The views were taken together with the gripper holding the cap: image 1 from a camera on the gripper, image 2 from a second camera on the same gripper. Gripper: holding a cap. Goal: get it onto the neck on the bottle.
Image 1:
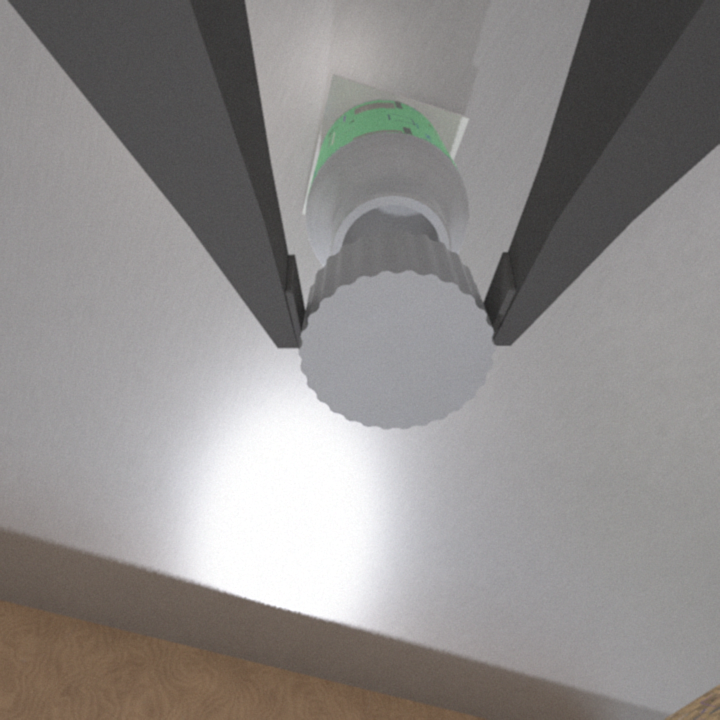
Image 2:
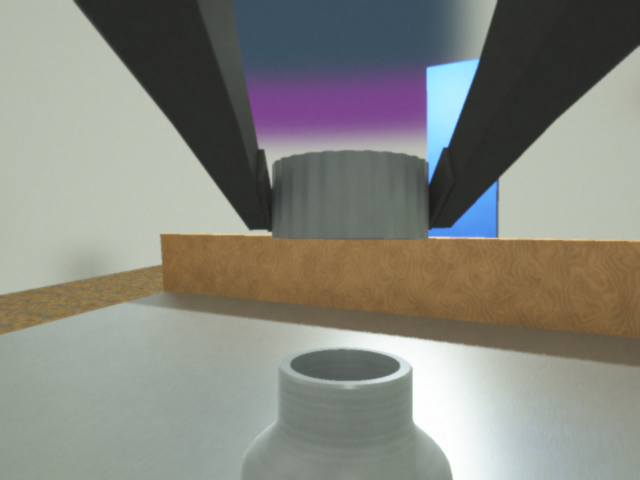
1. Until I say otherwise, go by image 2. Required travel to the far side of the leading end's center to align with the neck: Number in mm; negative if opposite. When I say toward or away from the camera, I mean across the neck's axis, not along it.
0

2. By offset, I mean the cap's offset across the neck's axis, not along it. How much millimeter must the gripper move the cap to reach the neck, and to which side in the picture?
2 mm to the left

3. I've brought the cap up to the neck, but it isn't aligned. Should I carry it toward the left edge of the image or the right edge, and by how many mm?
The left edge, 2 mm
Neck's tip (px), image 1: [391, 254]
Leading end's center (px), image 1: [392, 311]
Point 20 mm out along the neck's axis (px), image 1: [393, 276]
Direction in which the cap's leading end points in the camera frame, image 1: [0.01, -0.59, 0.81]
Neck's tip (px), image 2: [344, 363]
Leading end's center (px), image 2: [349, 238]
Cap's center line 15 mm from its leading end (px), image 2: [349, 198]
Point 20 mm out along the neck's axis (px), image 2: [344, 309]
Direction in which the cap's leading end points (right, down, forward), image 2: [-0.01, 1.00, -0.01]
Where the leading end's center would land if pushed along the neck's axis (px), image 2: [349, 363]
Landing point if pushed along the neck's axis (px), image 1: [386, 254]

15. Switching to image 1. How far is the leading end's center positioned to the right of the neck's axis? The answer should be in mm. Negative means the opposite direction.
-2
